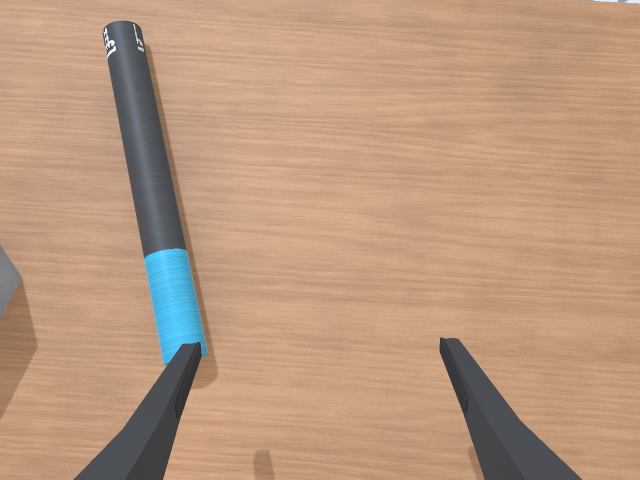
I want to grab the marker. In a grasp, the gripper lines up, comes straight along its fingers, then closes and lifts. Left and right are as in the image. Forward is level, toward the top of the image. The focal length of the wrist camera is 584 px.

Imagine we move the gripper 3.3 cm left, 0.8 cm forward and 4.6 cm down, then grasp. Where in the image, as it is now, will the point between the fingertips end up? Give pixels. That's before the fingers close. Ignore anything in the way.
(231, 334)

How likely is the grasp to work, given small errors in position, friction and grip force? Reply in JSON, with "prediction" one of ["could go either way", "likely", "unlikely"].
{"prediction": "could go either way"}

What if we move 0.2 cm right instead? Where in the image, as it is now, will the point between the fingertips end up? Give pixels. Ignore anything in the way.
(328, 346)
